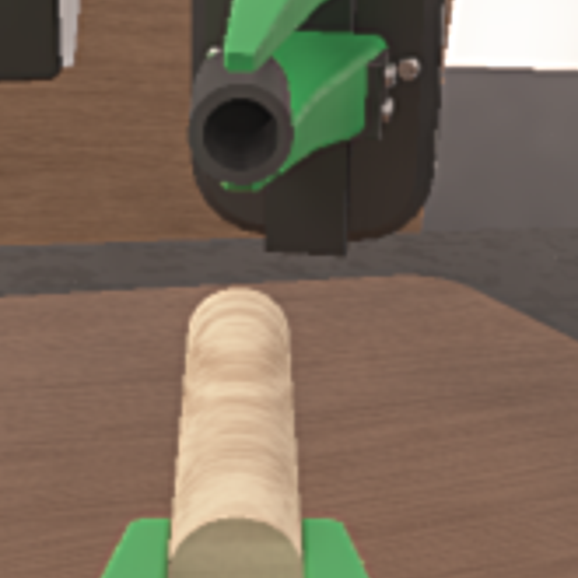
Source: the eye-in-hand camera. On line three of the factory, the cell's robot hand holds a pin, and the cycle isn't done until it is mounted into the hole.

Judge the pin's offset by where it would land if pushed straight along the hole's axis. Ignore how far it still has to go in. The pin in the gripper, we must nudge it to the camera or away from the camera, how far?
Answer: To the camera, 4.6 mm.

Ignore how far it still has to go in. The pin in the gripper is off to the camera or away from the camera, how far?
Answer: Away from the camera, 4.6 mm.
